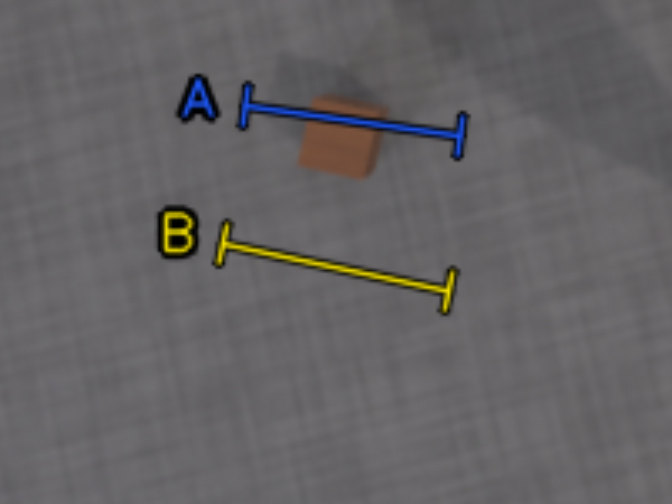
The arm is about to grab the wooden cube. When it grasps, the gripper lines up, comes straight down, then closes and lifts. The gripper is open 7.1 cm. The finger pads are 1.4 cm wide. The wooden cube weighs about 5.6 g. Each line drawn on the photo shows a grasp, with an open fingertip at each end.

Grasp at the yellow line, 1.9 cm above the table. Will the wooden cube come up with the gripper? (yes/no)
no
